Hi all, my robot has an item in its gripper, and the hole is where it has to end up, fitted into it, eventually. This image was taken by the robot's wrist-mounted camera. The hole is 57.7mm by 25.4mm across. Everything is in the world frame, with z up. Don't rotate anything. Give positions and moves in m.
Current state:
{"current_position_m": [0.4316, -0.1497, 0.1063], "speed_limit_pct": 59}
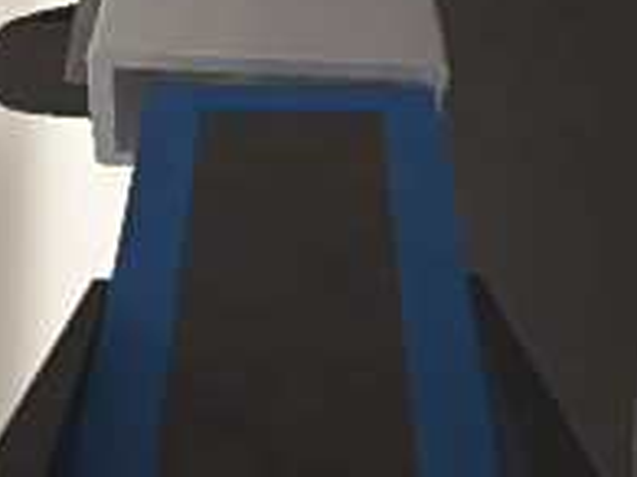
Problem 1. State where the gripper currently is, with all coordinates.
[0.4316, -0.1497, 0.1063]
